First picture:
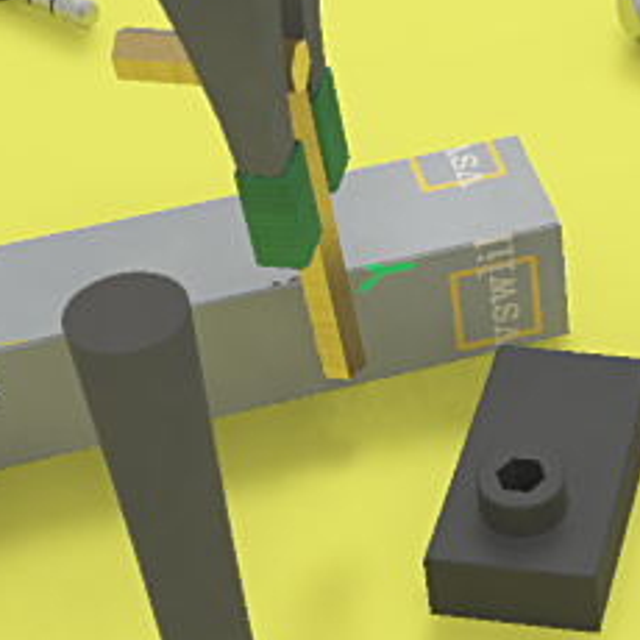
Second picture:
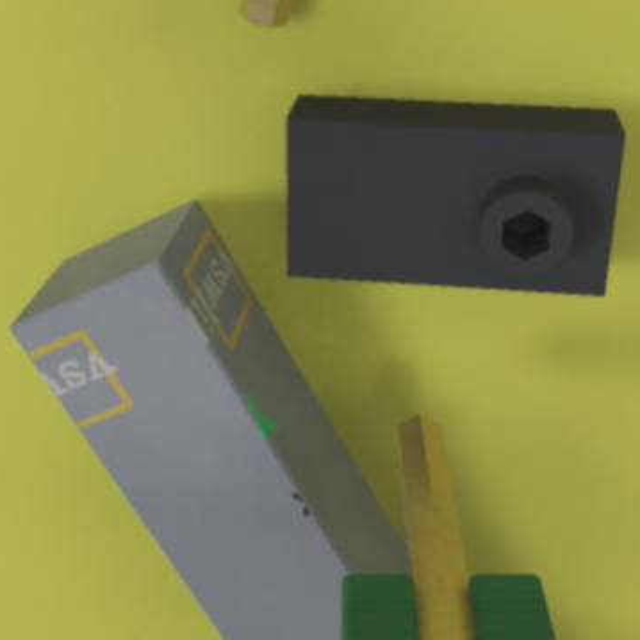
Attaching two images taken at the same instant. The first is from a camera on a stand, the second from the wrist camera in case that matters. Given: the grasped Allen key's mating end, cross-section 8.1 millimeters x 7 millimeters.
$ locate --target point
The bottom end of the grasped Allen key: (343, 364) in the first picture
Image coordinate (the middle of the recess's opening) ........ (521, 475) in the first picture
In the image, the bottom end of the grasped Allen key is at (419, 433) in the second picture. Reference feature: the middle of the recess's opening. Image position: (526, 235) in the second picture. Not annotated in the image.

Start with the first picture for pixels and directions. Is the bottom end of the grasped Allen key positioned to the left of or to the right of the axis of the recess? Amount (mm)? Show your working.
Leading end at (343, 364), recess at (521, 475)
Gap along the axis ≈ 6.5 mm
Pushed straight in, it lands at (348, 393)
Its miss has a component of 160.3 px left
Scale that way ≈ 6.16 px/mm
Offset = 160.3 / 6.16 = 26.0 mm
Answer: left, 26.0 mm

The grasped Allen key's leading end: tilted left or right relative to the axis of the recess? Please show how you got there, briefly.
Leading end at (343, 364)
20 mm back along its center line: (324, 280)
If it were straight, that would be at (327, 270)
The difference has a component of 4.7 px left
At about 6.37 px/mm, that's 4.7 / 6.37 = 0.7 mm
Its rear end leans asin(0.7 / 20) = 2° that way, so its leading end points right
Answer: right

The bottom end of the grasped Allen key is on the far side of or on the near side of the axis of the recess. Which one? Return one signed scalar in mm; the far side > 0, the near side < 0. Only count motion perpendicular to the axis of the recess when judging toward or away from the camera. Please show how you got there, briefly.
The first picture: leading end at (343, 364), recess at (521, 475)
The second picture: leading end at (419, 433), recess at (526, 235)
Let g be the gap along the axis, d the offset away from the first picture's camera, and s the offset to the right in the first picture
s ≈ -26.0 mm
In the first picture it looks 21.2 mm out along the axis: 0.71 g + 0.7 d + 0.04 s = 21.2
In the second picture it looks -20.7 mm across the axis (right is positive): -0.99 d - 0.15 s = -20.7
Solving: g = 6.8 mm, d = 24.8 mm
Answer: 24.8

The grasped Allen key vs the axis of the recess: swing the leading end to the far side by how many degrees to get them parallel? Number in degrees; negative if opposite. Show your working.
If it were straight, the grasped Allen key would be seen about 49° from end-on
It's seen about 43° from end-on
Its rear end leans 49 - 43 = 6° to the near side, so its leading end points to the far side
Answer: -6
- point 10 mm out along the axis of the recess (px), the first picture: (516, 429)
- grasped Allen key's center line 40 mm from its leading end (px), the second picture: (443, 619)
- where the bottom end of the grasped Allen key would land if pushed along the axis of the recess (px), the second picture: (421, 410)

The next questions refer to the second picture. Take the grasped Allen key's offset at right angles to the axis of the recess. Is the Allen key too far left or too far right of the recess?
left

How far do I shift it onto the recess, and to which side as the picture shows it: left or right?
16.9 mm to the right
